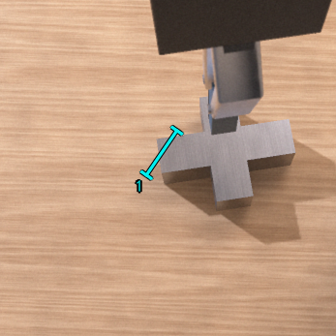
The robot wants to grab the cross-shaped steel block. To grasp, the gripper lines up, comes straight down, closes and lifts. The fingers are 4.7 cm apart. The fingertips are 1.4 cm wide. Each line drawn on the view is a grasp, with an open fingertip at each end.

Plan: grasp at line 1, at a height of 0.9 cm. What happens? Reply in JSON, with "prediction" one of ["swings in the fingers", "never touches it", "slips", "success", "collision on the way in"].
{"prediction": "slips"}
